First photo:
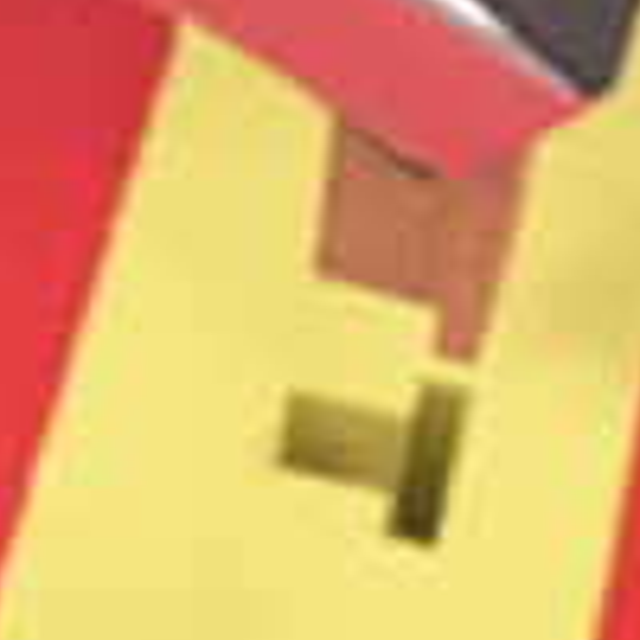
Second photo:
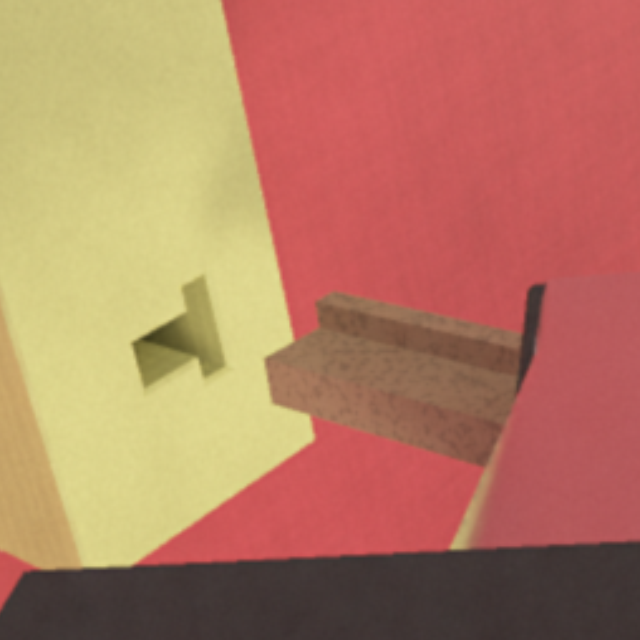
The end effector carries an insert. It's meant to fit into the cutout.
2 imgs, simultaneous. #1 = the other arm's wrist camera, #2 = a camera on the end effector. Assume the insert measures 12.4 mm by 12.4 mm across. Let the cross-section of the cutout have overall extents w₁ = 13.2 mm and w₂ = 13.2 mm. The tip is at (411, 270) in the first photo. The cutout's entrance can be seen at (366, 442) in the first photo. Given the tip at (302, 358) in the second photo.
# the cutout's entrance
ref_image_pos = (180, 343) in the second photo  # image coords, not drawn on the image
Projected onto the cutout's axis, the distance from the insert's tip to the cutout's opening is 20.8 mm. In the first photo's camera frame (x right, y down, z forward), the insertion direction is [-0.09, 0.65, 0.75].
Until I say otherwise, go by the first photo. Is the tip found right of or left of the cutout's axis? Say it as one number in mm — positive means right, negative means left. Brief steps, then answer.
Tip at (411, 270), cutout at (366, 442)
Gap along the axis ≈ 20.8 mm
Pushed straight in, it lands at (389, 422)
Its miss has a component of 20.3 px right
Scale that way ≈ 14.0 px/mm
Offset = 20.3 / 14.0 = 1.4 mm
Final answer: 1.4
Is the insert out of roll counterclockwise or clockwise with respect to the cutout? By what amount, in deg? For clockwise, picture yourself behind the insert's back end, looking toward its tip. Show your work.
Across its tip, its midline runs from (330, 247) to (492, 293)
Matched to the cutout, that would run from (328, 250) to (493, 289)
So it's rolled about 3° clockwise
Final answer: 3 degrees clockwise
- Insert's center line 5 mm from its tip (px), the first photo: (417, 230)
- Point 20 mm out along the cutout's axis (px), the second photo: (292, 376)
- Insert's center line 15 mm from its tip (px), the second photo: (399, 385)
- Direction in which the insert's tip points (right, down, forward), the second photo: [-0.75, -0.21, 0.62]
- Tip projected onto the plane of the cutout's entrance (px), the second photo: (184, 325)
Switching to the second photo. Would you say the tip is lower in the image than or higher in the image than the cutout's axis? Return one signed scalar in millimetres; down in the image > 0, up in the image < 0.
-2.3
